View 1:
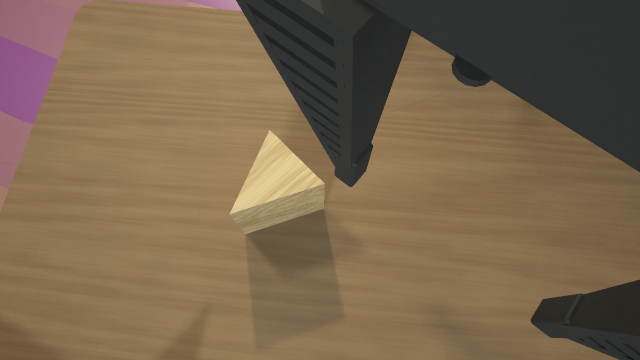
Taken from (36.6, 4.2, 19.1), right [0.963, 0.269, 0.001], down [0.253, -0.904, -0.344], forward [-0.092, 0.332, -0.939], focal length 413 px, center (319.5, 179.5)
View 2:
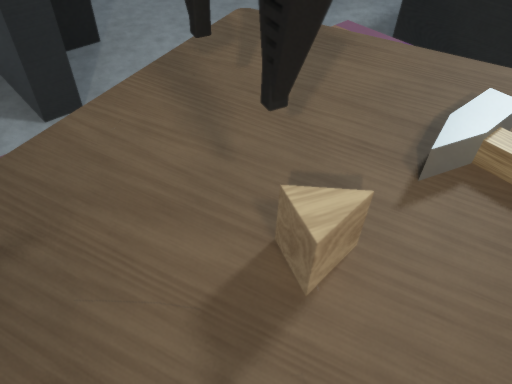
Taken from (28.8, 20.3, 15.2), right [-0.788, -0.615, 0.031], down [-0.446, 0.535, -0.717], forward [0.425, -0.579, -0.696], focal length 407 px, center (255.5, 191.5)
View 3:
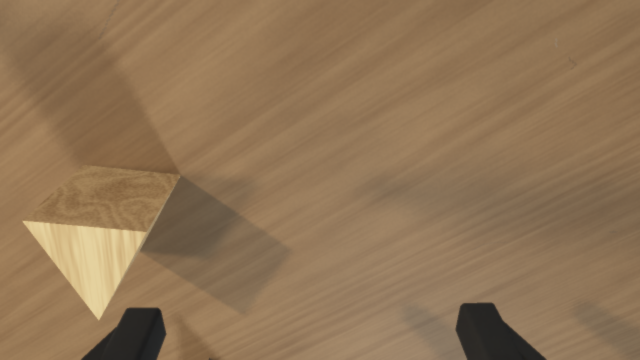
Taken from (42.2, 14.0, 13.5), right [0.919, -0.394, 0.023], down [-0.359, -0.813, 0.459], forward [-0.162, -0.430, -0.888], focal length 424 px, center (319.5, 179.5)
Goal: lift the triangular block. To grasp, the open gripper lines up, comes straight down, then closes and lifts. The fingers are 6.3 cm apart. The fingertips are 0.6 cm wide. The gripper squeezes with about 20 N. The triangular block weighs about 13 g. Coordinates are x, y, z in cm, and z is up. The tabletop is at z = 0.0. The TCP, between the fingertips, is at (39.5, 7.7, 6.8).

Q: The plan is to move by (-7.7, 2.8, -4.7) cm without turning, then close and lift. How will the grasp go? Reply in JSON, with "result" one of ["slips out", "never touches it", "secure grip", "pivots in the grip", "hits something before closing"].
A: {"result": "hits something before closing"}
